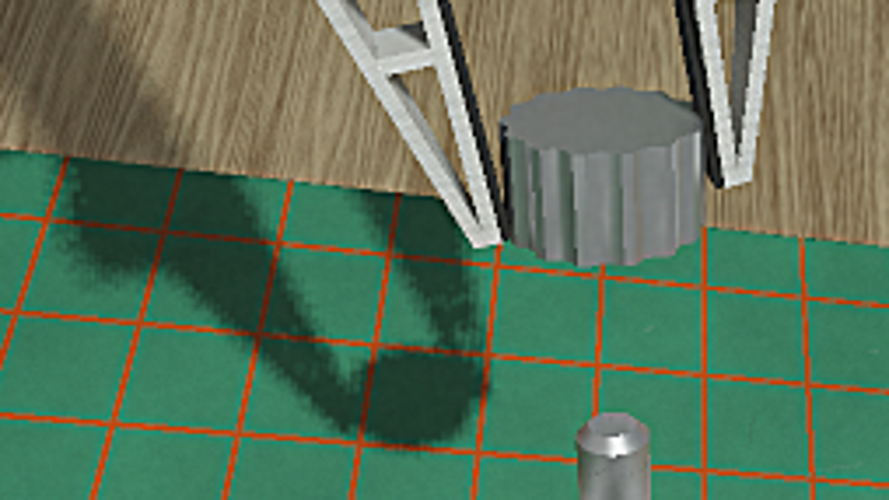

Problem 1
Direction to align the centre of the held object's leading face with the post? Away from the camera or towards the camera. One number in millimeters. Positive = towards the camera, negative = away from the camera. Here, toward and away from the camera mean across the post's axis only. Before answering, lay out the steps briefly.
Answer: Leading end at (605, 224), post at (612, 424)
Gap along the axis ≈ 2.1 mm
Pushed straight on, it lands at (606, 238)
Its miss has a component of 183.2 px away from the camera
Scale that way ≈ 3.75 px/mm
Offset = 183.2 / 3.75 = 48.9 mm
Answer: 48.9

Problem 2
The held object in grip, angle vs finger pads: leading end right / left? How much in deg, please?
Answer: Left, 10°
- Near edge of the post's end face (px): (613, 436)
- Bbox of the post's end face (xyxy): [588, 411, 636, 437]
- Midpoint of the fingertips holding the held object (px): (610, 204)
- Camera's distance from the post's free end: 15.4 cm
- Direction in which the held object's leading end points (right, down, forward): [-0.02, 0.89, 0.46]
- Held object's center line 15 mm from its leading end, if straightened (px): (602, 122)
